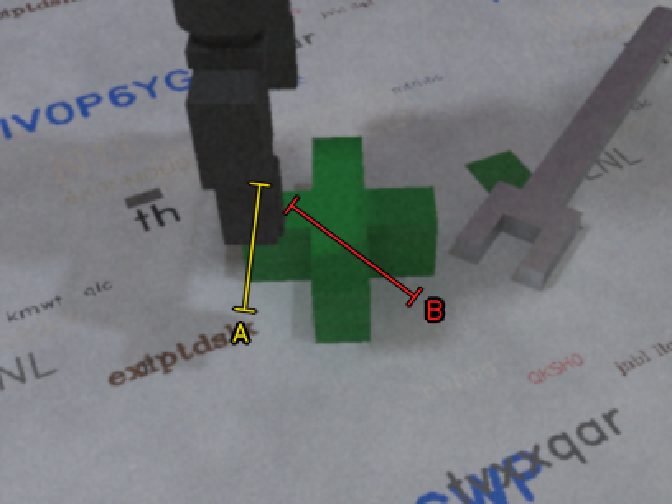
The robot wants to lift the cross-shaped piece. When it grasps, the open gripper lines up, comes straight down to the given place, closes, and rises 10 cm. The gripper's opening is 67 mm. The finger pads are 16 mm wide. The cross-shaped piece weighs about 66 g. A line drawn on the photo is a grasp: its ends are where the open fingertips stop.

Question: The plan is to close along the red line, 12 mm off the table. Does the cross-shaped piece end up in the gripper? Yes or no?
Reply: Yes
